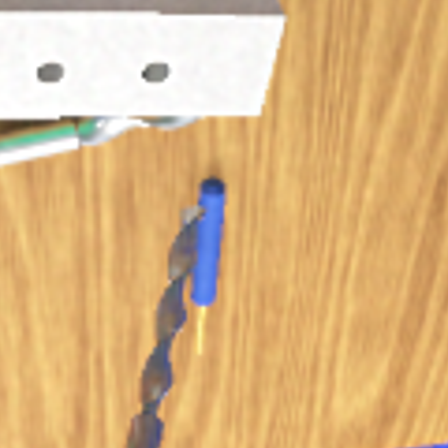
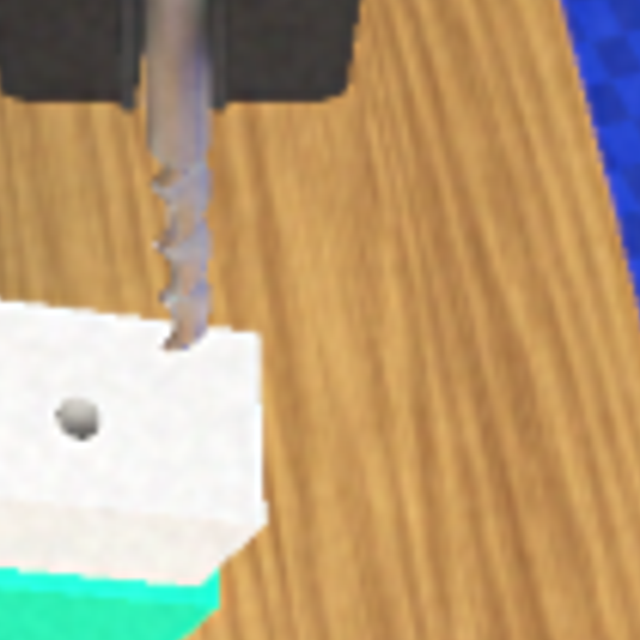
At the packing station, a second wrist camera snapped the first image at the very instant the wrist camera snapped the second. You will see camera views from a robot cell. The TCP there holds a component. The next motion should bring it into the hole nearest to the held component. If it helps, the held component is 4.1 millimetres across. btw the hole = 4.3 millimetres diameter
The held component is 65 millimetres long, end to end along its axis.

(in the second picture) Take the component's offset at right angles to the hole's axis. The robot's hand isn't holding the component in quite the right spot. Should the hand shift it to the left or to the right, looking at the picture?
It should shift it to the left.
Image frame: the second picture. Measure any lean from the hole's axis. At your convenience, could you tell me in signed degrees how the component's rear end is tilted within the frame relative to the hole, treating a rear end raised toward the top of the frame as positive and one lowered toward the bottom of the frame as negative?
-4.8°
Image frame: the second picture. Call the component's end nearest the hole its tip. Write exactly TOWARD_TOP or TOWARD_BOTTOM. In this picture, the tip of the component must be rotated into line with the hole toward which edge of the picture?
TOWARD_BOTTOM
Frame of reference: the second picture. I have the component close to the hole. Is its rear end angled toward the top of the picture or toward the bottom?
Bottom
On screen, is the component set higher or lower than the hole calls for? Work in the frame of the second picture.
lower
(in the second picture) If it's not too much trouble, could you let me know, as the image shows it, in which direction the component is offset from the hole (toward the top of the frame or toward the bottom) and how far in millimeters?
Toward the bottom of the frame, 3.6 mm
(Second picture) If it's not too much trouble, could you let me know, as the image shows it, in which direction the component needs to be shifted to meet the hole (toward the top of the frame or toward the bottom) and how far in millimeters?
Toward the top of the frame, 3.6 mm
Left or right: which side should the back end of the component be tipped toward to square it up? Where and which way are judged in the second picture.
Right
